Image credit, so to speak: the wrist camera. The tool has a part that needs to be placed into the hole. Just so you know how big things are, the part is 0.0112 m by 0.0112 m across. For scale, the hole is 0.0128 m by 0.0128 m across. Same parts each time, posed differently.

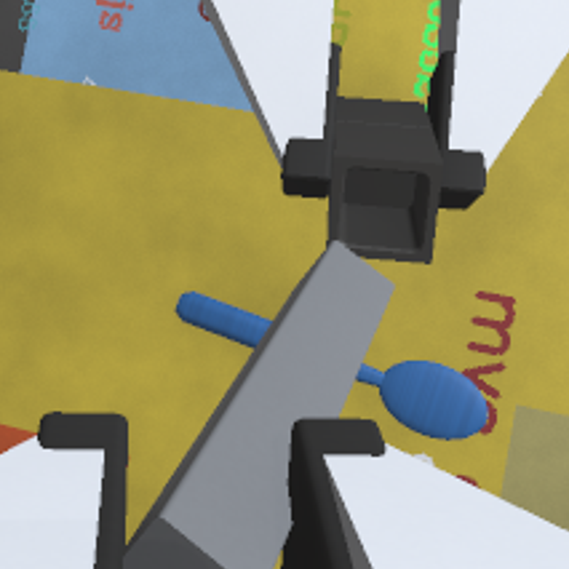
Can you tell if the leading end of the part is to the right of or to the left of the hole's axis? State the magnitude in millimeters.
6.6 mm left
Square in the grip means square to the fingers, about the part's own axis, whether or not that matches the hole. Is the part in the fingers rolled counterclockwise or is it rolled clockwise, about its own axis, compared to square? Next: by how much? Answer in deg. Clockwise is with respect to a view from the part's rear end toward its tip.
30.3° clockwise
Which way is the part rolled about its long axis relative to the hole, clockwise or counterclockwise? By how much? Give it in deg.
30.7° clockwise
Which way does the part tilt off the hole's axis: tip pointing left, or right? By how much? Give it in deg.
12.1° right

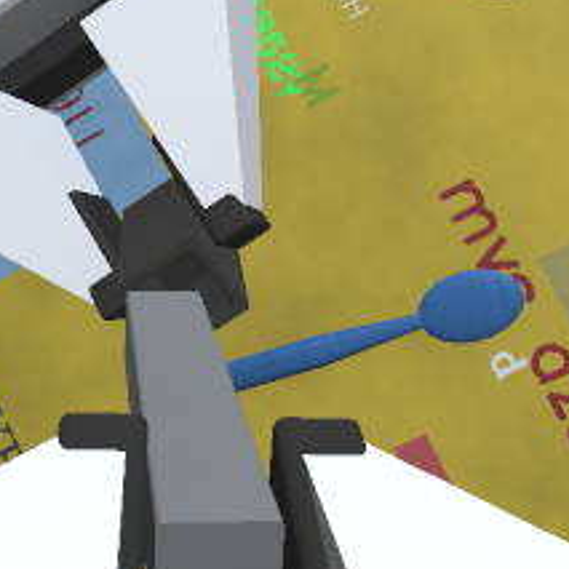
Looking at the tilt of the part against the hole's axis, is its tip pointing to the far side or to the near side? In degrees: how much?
7.0° to the far side
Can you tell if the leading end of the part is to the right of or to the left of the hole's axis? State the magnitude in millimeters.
3.4 mm left
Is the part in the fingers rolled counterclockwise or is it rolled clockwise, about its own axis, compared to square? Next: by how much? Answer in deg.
0.2° counterclockwise
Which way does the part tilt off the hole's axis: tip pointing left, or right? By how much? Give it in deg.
4.2° left

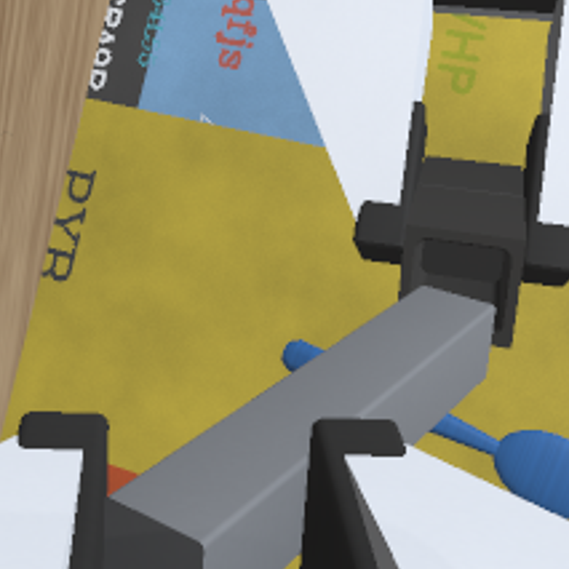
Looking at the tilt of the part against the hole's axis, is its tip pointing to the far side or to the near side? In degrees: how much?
0.8° to the far side
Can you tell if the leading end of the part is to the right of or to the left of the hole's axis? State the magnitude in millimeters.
0.1 mm left
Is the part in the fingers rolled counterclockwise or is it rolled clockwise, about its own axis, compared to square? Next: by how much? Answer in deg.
0.5° clockwise
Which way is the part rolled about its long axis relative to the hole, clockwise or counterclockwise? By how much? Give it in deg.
0.0°
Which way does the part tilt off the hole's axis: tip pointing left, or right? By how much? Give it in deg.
19.9° right

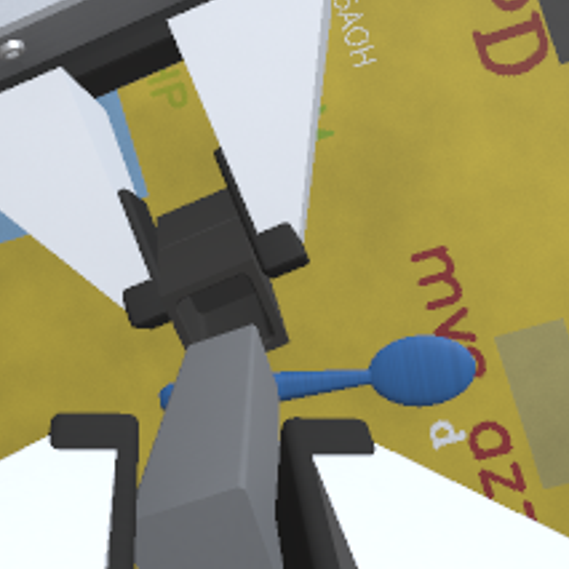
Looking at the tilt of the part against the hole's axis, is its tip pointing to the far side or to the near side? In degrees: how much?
14.5° to the far side
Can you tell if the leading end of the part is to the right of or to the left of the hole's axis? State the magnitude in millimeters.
0.3 mm left
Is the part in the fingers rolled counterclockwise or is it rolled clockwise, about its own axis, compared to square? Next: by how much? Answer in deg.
21.2° counterclockwise
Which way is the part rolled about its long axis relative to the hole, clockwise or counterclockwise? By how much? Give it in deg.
3.8° clockwise
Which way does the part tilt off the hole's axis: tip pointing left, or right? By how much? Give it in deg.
4.5° right
